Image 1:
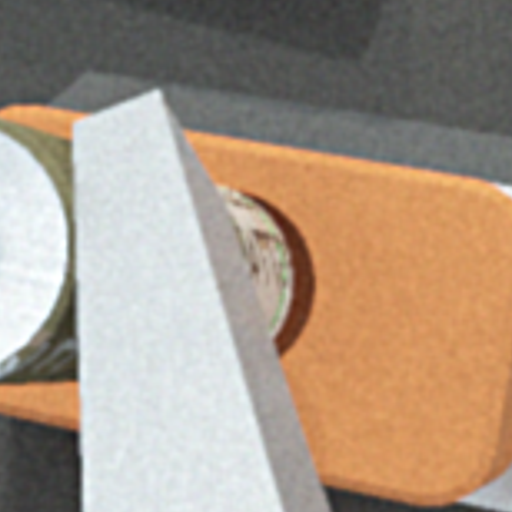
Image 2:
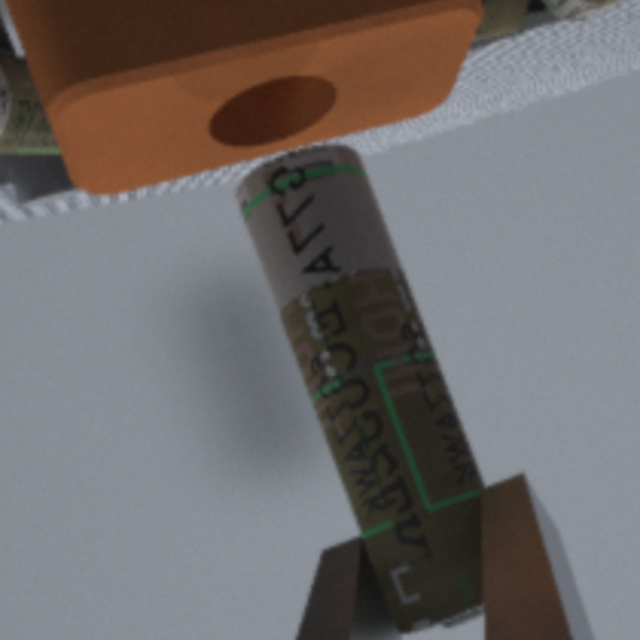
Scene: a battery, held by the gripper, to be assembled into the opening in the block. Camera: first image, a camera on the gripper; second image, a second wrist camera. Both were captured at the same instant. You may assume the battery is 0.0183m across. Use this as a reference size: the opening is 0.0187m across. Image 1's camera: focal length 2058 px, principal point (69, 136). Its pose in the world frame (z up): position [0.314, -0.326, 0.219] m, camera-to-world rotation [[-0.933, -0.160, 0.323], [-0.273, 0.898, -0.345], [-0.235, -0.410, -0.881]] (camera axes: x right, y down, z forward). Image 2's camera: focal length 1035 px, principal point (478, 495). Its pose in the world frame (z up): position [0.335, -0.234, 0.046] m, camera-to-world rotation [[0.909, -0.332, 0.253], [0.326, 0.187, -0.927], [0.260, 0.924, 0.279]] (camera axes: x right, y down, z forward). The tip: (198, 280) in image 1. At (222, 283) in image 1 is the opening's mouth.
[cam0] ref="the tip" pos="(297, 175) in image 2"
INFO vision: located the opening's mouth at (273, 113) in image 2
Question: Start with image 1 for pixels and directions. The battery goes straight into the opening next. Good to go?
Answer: Yes. It's lined up and straight, so guide it straight in.
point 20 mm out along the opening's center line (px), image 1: (169, 277)
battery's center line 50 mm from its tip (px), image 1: (23, 257)
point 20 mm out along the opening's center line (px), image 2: (323, 245)
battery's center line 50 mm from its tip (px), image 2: (423, 510)
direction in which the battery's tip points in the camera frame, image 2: [-0.35, -0.94, 0.03]
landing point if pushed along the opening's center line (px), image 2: (274, 113)
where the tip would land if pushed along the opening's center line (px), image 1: (222, 283)

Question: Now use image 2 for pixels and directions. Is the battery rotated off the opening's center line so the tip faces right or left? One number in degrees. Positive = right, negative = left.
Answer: 0
